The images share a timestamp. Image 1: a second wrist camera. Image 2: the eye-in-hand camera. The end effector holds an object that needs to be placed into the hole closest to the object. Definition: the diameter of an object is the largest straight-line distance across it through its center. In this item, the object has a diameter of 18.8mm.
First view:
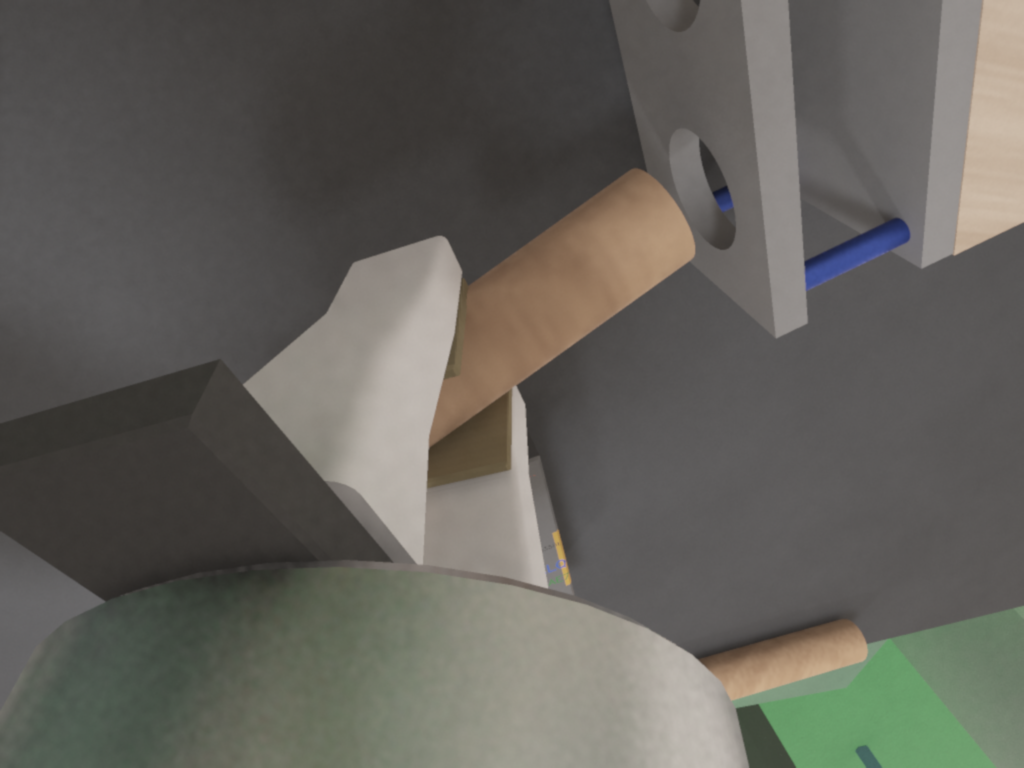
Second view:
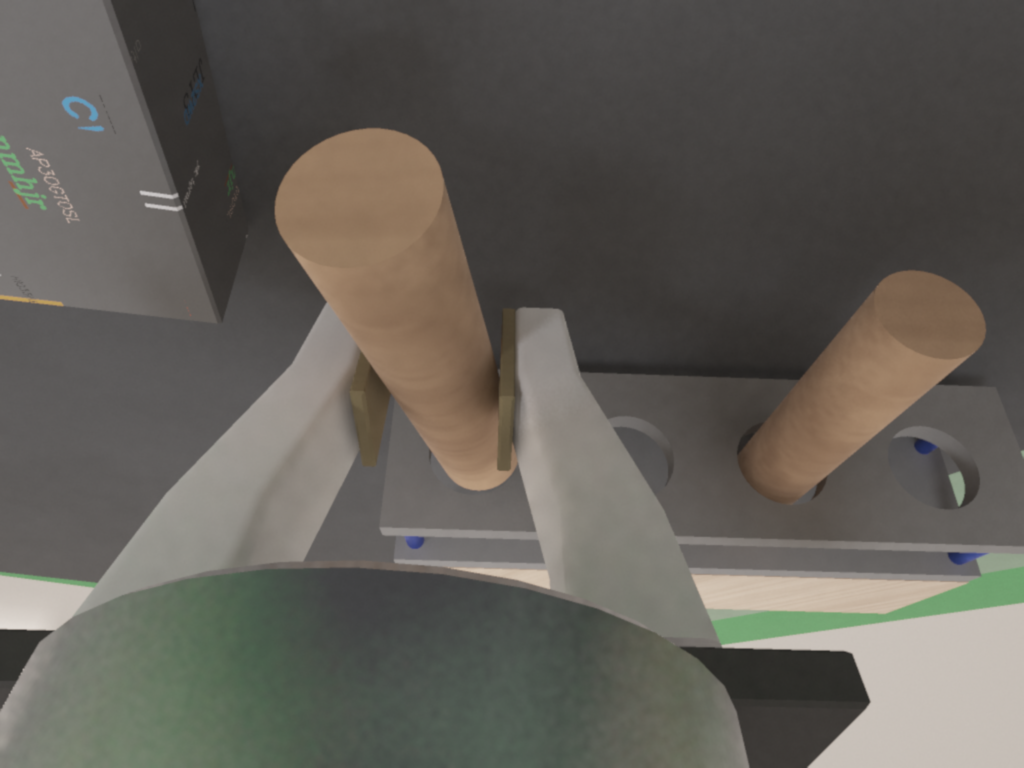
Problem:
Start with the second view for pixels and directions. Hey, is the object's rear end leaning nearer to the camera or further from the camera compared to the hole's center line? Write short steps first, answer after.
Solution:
If it were straight, the object would be seen about 24° from end-on
It's seen about 19° from end-on
Its rear end leans 24 - 19 = 5° nearer to the camera, so its tip points further from the camera
=> Nearer
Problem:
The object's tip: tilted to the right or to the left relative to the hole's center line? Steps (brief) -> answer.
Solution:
Tip at [480, 451]
50 mm back along its center line: [438, 363]
If it were straight, that would be at [478, 333]
The difference has a component of 40.7 px to the left
At about 5.87 px/mm, that's 40.7 / 5.87 = 6.9 mm
Its rear end leans asin(6.9 / 50) = 8° that way, so its tip points to the right
=> Right
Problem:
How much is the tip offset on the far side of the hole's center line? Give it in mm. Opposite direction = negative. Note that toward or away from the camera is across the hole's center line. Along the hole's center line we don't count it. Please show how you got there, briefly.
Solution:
The second view: tip at [480, 451], hole at [474, 451]
The first view: tip at [660, 215], hole at [700, 191]
Let g be the gap along the axis, d the offset away from the second view's camera, and s the offset to the right in the second view
s ≈ 1.5 mm
In the second view it looks -0.1 mm out along the axis: 0.4 g + 0.91 d - 0.01 s = -0.1
In the first view it looks 7.6 mm out along the axis: 0.93 g + 0.32 d - 0.17 s = 7.6
Solving: g = 10.0 mm, d = -4.5 mm
=> -4.5
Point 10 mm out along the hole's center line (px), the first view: [651, 214]
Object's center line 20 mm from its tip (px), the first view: [567, 282]
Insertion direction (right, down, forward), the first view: [0.90, -0.43, 0.00]
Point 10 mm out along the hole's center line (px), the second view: [473, 434]
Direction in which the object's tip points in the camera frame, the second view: [0.10, 0.39, 0.91]
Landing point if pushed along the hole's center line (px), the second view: [480, 467]
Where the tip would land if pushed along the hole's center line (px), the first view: [711, 190]
